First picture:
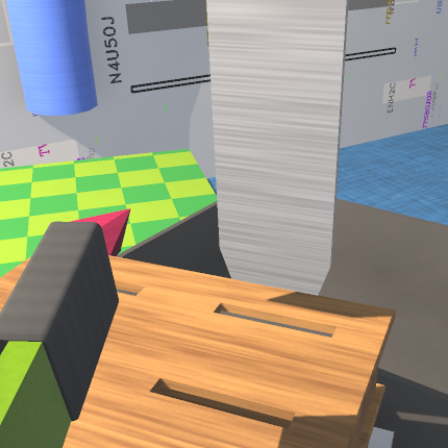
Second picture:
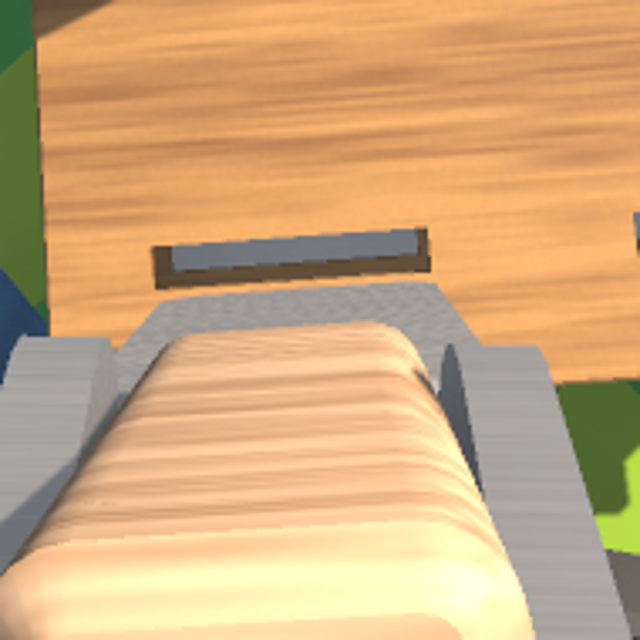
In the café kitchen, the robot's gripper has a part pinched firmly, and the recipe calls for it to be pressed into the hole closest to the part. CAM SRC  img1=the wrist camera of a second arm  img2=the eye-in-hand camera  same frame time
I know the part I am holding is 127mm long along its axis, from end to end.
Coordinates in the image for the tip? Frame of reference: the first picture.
(274, 286)
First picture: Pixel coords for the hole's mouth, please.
(273, 319)
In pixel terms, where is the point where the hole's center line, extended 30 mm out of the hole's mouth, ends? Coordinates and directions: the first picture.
(274, 198)
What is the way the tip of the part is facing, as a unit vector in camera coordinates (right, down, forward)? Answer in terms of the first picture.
[0.02, 0.84, 0.54]
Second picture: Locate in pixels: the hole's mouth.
(290, 259)
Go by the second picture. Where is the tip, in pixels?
(299, 292)
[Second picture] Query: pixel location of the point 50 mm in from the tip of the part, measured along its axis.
(291, 358)
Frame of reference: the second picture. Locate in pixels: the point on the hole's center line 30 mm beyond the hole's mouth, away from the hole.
(283, 286)
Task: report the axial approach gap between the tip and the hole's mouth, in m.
0.0073 m
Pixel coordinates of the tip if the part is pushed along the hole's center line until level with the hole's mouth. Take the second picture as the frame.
(300, 285)
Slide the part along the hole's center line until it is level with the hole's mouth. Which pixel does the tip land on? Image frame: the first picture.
(274, 312)
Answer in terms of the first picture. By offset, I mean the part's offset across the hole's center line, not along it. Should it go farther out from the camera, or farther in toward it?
Farther in toward the camera, 2.8 mm.
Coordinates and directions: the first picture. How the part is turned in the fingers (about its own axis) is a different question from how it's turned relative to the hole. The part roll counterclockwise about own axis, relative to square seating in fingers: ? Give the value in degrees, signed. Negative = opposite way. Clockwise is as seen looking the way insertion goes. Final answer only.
5
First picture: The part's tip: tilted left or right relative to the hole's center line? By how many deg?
0 degrees
